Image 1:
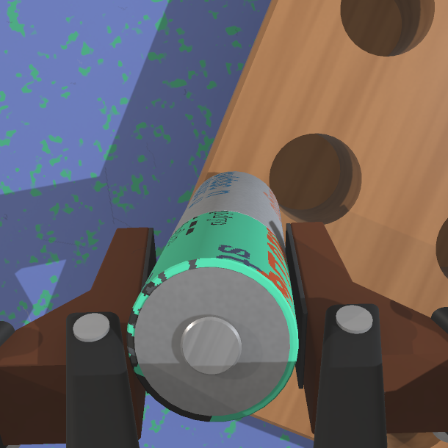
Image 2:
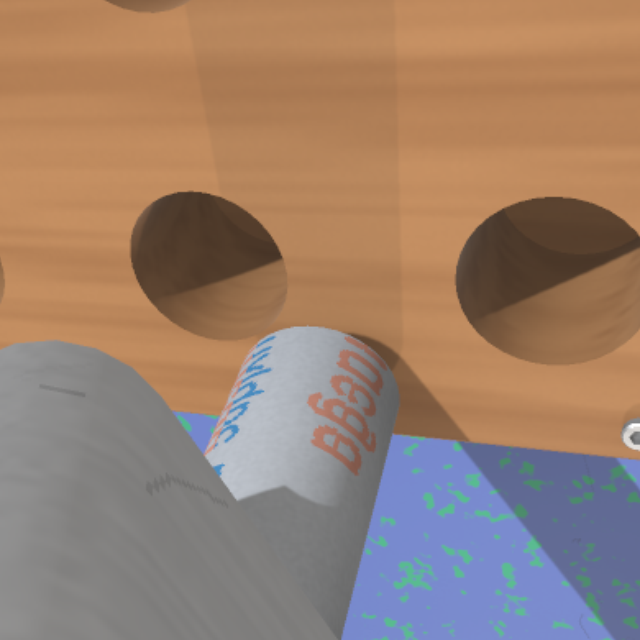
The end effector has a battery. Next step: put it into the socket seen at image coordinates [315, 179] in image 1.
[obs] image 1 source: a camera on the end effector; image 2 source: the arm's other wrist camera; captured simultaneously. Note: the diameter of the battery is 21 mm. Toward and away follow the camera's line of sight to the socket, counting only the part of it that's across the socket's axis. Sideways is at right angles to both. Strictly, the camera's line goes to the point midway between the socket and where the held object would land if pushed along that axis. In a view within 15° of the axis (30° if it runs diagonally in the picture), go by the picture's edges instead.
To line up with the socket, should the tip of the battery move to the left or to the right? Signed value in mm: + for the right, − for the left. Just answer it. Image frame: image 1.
19.2
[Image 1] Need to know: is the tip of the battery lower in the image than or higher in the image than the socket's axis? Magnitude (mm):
8.0 mm lower
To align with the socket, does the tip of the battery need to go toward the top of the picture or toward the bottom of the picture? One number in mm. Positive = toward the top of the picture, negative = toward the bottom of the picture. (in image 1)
8.0
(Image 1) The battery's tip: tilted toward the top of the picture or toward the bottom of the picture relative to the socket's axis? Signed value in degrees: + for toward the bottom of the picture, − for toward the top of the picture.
-4
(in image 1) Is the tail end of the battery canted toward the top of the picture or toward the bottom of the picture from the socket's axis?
Down
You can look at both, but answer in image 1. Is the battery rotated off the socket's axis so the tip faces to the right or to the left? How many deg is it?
4° right
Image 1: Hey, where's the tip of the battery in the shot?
[234, 216]
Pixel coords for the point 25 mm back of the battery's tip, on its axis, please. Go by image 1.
[229, 244]
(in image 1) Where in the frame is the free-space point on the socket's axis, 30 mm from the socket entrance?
[340, 195]
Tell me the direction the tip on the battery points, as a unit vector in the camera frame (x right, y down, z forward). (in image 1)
[0.07, -0.14, 0.99]
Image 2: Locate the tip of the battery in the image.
[319, 390]
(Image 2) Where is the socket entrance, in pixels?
[207, 270]
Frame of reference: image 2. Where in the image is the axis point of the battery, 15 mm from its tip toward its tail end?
[292, 469]
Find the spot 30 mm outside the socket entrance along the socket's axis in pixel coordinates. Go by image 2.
[104, 412]
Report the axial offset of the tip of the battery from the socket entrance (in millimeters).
4.0
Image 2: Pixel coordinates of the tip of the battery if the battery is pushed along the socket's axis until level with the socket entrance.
[328, 372]
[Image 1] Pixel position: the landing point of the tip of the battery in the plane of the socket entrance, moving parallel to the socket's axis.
[233, 213]
